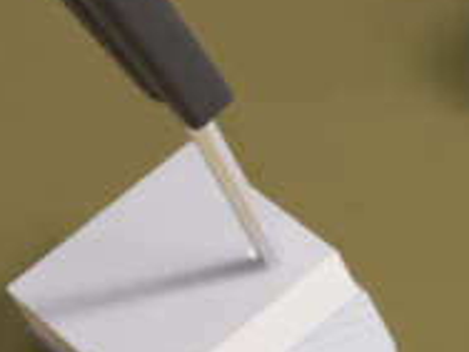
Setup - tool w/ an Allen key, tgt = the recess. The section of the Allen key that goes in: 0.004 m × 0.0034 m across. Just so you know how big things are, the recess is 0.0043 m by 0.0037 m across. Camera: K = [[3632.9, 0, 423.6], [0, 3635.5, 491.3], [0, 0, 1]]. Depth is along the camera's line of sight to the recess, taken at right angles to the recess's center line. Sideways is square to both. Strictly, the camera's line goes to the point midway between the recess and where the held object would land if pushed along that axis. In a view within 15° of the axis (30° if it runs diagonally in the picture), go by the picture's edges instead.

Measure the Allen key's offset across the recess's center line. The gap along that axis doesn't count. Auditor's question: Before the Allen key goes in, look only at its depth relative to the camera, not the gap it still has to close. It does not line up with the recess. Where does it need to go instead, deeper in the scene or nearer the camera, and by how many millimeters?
Deeper in the scene, 4.0 mm

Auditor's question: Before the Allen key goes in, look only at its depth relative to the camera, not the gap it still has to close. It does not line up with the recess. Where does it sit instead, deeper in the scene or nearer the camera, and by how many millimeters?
Nearer the camera, 4.0 mm

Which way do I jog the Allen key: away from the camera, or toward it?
away

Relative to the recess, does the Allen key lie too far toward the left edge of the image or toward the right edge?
It lies too far toward the right edge.

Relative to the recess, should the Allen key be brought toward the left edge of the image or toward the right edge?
It should be brought toward the left edge.

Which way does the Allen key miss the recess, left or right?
right
